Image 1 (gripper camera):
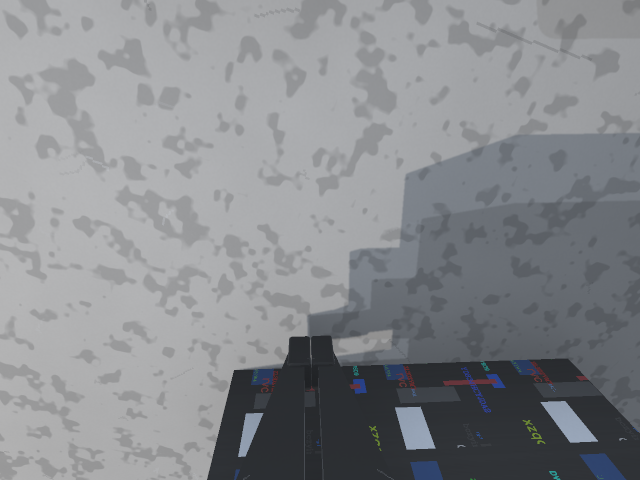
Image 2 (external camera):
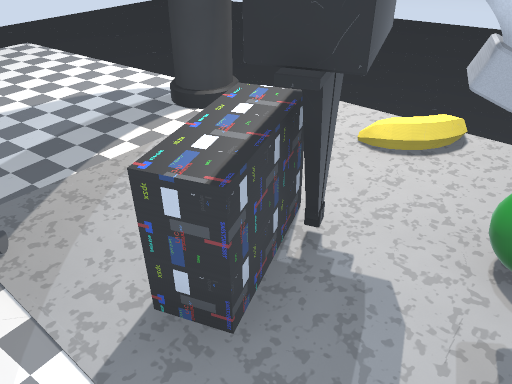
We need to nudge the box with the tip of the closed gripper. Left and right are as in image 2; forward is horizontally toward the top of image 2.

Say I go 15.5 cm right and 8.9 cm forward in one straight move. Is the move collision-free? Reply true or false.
true
